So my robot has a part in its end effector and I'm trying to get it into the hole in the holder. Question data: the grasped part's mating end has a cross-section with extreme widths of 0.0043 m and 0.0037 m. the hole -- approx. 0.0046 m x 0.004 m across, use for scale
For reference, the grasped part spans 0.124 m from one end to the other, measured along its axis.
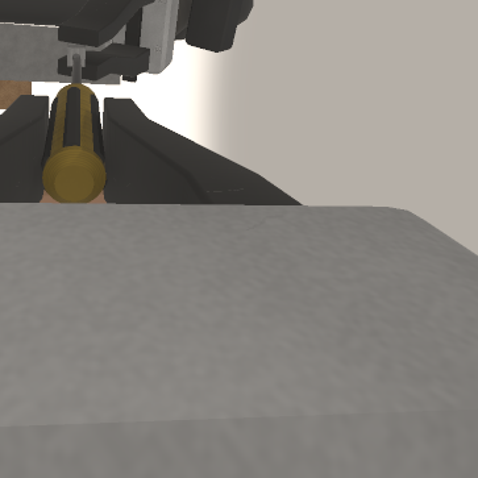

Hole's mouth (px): [76, 57]
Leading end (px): [77, 60]
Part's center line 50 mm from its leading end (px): [76, 91]
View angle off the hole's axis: 17 degrees
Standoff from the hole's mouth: 11.0 mm
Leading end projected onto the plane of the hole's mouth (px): [77, 54]
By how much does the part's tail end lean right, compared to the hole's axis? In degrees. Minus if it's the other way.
0
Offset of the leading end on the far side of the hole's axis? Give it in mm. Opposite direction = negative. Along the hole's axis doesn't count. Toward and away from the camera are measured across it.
-1.7
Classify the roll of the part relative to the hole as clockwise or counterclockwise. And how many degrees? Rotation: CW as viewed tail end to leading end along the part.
Can't tell exactly from this view: somewhere between 13 degrees clockwise and 26 degrees counterclockwise. I'd look again from closer, or from another side.
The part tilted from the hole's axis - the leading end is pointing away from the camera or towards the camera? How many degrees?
Away, 3 degrees
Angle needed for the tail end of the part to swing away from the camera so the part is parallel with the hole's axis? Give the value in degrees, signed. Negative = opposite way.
3
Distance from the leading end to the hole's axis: 1.7 mm
